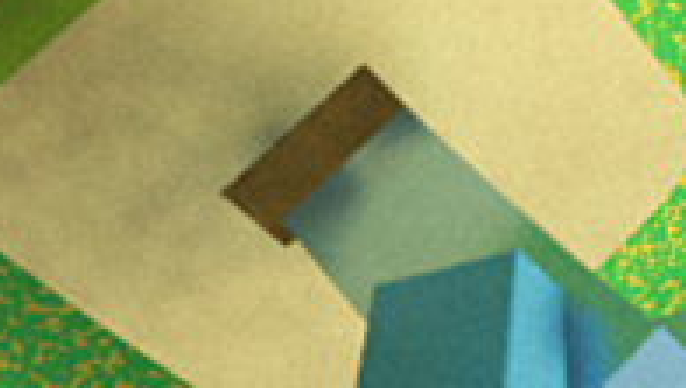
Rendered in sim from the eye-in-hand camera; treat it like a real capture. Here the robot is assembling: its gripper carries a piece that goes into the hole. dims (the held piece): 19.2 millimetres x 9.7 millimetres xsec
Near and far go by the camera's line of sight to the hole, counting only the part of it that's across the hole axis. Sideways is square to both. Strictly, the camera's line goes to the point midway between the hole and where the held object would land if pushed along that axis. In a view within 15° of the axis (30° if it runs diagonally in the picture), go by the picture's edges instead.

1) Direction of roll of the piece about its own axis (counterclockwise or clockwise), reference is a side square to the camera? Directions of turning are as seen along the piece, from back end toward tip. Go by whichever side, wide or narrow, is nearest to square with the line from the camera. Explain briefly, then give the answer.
Across its tip, its midline runs from (305, 240) to (427, 127)
Square to the camera, that would run from (303, 238) to (429, 129)
So it's rolled about 3° counterclockwise
Answer: Counterclockwise
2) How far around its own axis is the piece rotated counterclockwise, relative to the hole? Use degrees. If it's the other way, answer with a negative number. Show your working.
Across its tip, its midline runs from (305, 240) to (427, 127)
Matched to the hole, that would run from (306, 241) to (427, 126)
So it's rolled about 1° clockwise
Answer: -1
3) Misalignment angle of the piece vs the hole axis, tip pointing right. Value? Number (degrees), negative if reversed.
-2
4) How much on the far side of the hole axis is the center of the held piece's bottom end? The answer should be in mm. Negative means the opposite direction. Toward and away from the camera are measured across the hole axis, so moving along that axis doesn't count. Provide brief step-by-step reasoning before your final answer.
Tip at (366, 184), hole at (324, 158)
Gap along the axis ≈ 0.9 mm
Pushed straight in, it lands at (363, 180)
Its miss has a component of 41.2 px farther from the camera
Scale that way ≈ 6.82 px/mm
Offset = 41.2 / 6.82 = 6.0 mm
Answer: 6.0
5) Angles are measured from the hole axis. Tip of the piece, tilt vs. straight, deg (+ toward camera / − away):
4°
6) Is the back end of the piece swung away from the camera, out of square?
Yes
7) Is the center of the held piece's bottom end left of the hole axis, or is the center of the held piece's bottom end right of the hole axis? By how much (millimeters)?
1.8 mm right
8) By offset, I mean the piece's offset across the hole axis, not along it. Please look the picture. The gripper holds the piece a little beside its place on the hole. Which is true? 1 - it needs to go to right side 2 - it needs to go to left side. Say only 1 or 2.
2
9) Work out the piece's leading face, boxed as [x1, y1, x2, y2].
[281, 105, 447, 258]
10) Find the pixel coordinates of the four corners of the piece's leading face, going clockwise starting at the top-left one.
(281, 220), (406, 105), (447, 148), (328, 258)
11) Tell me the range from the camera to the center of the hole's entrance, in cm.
13.9 cm
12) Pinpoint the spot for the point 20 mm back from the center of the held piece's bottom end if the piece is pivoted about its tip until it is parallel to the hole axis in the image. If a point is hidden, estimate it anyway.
(451, 282)
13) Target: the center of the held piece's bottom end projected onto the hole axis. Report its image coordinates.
(327, 162)
